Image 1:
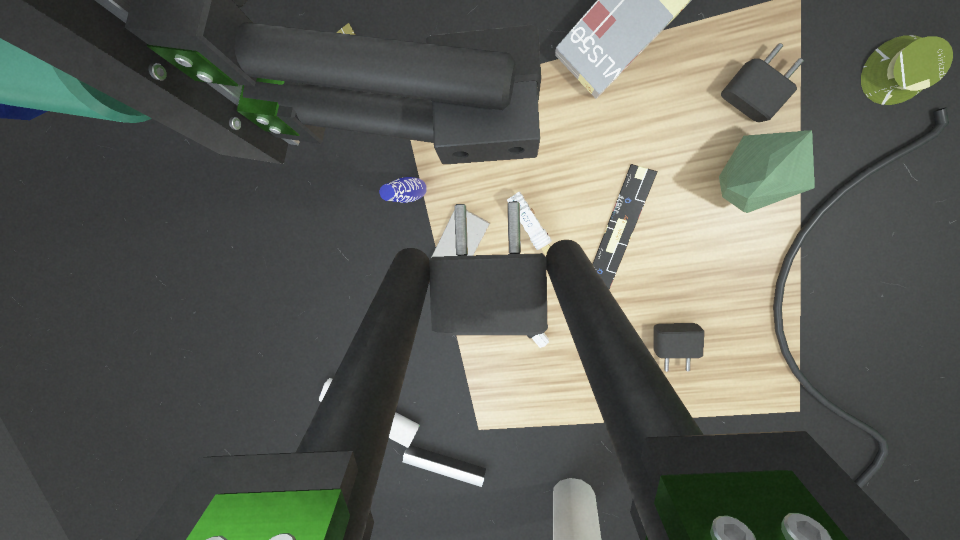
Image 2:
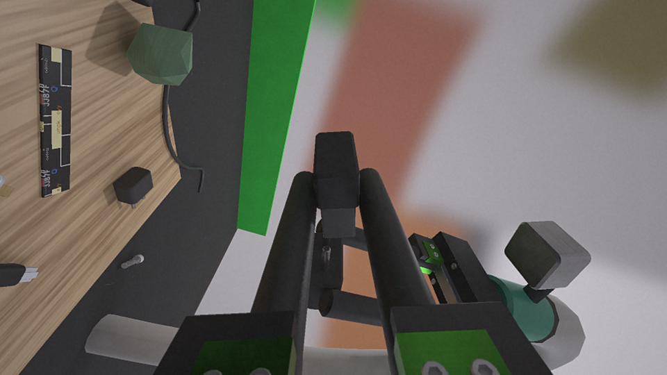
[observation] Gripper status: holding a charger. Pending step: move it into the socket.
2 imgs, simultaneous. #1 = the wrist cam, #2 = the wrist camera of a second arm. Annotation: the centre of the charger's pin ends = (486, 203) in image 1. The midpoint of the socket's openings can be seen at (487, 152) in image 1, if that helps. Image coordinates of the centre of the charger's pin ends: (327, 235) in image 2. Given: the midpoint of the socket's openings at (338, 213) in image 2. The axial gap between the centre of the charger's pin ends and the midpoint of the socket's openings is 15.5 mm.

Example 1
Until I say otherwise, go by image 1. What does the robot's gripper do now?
Swing the charger's tail end 9 degrees towards the camera, pivoting on its tip. Turn it 3 degrees clockwise, as seen from its tail end. Shift the charger 1.3 mm right and 6.7 mm towards the camera. Then guide it straight in.

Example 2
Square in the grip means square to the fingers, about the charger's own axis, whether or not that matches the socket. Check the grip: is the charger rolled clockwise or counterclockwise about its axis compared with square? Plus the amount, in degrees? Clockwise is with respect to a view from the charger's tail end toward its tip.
Counterclockwise, 6 degrees

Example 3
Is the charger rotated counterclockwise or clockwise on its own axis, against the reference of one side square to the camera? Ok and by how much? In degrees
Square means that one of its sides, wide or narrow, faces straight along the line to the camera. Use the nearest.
Counterclockwise, 6 degrees
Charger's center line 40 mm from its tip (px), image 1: (489, 315)
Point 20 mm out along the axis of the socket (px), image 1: (490, 210)
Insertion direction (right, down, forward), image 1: [-0.04, -1.00, 0.09]
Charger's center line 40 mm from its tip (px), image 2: (322, 277)
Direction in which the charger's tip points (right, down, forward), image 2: [0.10, -0.78, -0.61]
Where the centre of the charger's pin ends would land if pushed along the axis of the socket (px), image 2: (325, 215)
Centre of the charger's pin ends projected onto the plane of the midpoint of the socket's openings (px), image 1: (484, 160)
